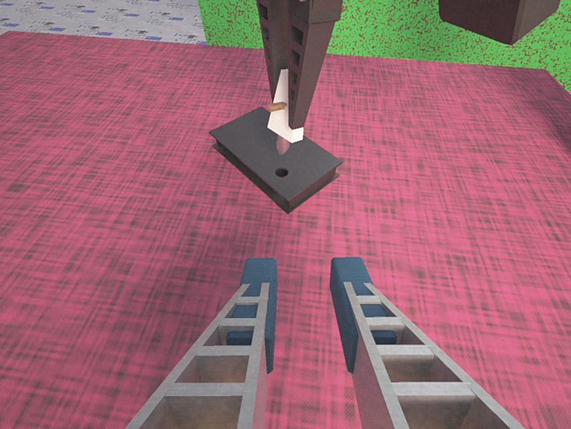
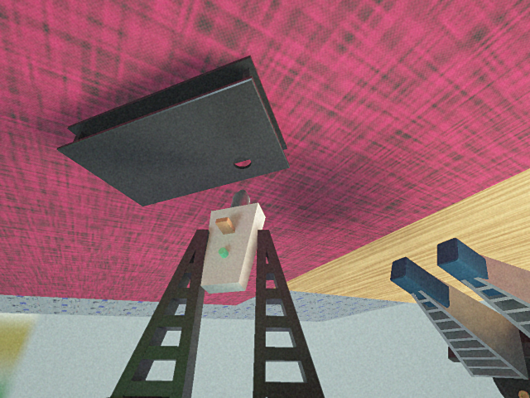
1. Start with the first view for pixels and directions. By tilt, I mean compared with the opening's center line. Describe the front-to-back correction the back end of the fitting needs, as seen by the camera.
Leaning toward the camera
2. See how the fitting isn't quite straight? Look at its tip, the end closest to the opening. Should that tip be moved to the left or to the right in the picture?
Right
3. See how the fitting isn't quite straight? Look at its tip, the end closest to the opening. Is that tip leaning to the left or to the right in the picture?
Left
